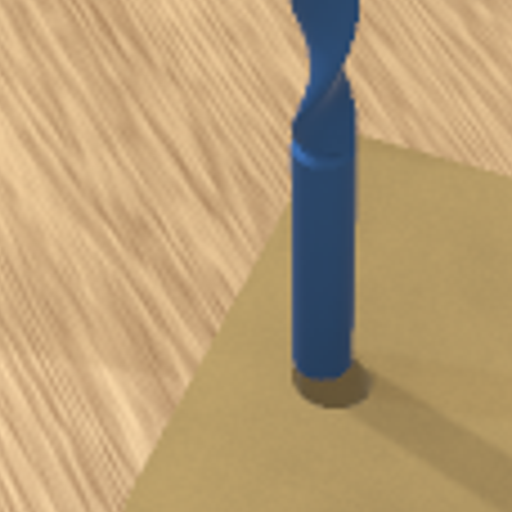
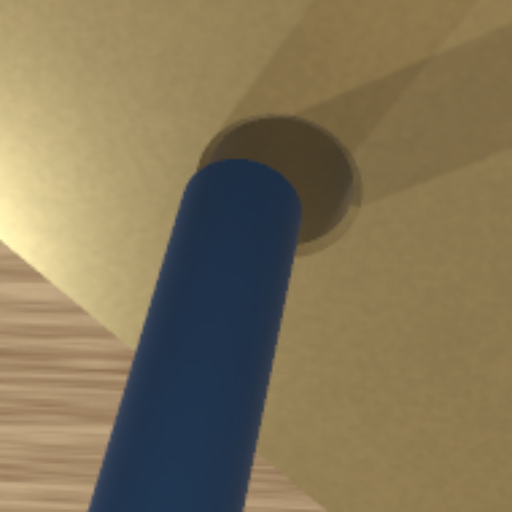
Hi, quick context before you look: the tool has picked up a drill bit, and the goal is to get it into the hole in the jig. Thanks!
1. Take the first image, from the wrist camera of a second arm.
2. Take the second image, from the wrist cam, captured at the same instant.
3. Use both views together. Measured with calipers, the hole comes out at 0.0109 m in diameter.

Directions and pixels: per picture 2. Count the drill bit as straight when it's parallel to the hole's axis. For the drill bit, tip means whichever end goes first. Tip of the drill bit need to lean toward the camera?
No

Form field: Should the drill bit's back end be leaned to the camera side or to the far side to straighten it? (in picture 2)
The back end should be leaned 3° to the camera side.

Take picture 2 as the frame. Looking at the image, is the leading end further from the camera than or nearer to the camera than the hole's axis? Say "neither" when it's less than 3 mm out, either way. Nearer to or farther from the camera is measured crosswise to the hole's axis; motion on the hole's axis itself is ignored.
neither

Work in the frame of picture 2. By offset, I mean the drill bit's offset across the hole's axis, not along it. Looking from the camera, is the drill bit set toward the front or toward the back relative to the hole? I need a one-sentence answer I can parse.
It is set toward the back.

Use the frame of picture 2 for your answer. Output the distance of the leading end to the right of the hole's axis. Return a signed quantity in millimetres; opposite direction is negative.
-2

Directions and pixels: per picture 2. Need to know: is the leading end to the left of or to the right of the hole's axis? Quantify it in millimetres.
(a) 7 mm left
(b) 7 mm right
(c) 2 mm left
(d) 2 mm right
c
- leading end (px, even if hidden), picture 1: (322, 361)
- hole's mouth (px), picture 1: (333, 377)
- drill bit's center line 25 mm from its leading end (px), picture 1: (323, 243)
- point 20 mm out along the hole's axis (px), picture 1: (341, 283)
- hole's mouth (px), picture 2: (278, 187)
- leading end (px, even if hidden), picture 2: (243, 203)
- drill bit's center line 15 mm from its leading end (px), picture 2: (211, 329)
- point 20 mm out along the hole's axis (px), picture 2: (241, 346)
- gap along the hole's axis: 1 mm
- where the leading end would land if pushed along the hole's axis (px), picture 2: (245, 194)
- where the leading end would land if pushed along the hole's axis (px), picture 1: (322, 367)
